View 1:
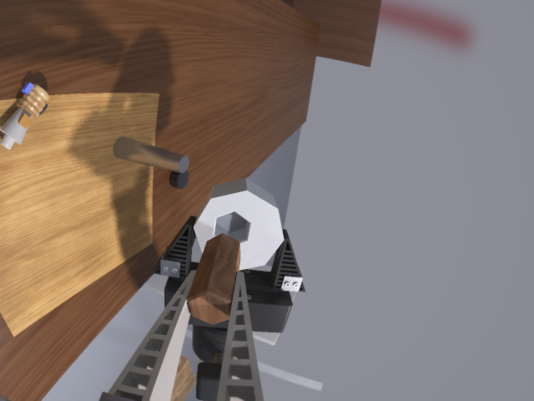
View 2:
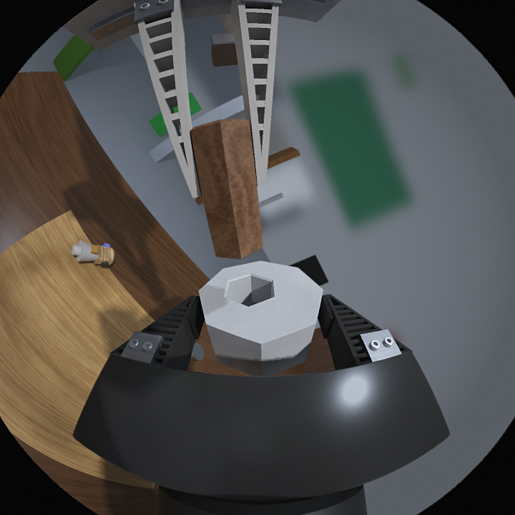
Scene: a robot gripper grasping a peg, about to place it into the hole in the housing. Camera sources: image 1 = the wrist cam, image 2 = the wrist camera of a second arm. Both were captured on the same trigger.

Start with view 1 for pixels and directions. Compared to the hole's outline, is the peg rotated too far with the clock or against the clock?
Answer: against

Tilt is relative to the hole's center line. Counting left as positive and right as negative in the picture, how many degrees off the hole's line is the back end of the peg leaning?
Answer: 5°

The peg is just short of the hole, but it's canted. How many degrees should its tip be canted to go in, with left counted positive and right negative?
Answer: +5°

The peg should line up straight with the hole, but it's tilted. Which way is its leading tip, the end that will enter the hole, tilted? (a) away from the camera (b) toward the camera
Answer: b

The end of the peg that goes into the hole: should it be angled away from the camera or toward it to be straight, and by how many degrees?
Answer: Away from the camera, 4°

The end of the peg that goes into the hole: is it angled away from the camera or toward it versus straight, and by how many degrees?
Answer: Toward the camera, 4°

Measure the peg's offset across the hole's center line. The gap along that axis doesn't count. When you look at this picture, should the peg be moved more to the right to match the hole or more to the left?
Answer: right

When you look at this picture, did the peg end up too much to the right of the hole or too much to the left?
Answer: left

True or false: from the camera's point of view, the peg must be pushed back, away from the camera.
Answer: False

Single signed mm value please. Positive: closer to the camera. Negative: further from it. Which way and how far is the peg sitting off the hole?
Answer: -1.8

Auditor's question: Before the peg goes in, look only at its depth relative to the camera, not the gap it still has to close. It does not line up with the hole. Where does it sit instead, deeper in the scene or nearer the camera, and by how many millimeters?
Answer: Deeper in the scene, 1.8 mm
